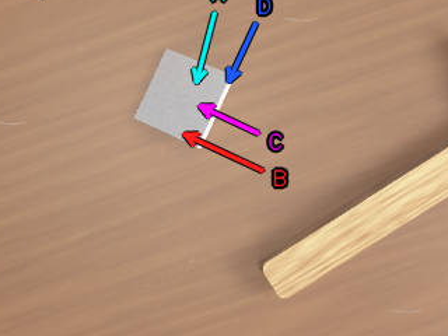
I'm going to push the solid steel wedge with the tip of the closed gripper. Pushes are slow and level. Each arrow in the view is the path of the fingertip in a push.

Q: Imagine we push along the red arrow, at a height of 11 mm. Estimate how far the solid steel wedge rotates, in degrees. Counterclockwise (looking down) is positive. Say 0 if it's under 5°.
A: -29

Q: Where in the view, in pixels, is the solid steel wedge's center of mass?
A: [191, 101]

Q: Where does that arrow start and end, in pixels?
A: From [262, 170] to [185, 134]
